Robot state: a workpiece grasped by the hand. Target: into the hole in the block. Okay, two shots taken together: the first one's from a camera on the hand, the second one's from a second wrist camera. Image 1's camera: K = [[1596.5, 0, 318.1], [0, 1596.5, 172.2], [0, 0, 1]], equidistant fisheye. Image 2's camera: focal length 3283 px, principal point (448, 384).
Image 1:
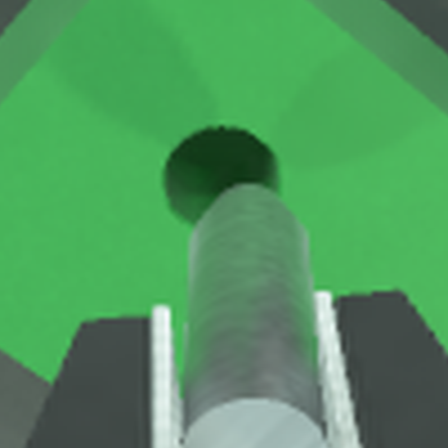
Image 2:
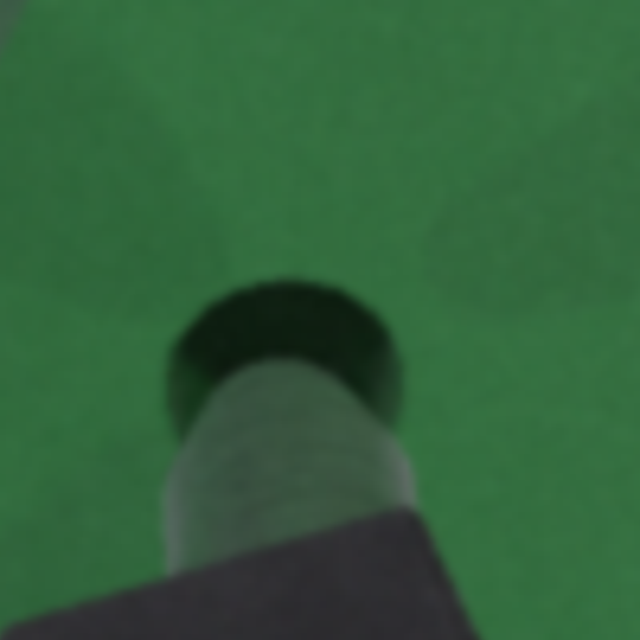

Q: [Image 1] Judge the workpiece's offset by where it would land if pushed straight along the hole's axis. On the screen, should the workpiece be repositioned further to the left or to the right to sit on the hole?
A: It should be repositioned further to the left.
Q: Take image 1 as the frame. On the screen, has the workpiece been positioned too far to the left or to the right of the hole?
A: It has been positioned too far to the right.
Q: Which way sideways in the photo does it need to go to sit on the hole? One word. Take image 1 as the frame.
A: left
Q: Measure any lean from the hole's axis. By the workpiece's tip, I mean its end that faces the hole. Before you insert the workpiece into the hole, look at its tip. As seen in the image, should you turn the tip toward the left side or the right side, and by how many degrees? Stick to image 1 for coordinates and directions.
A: The left side, 3 degrees
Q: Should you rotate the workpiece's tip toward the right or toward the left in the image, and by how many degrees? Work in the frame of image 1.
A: Toward the left, 3°
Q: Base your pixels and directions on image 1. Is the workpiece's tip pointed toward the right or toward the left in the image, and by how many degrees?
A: Toward the right, 3°
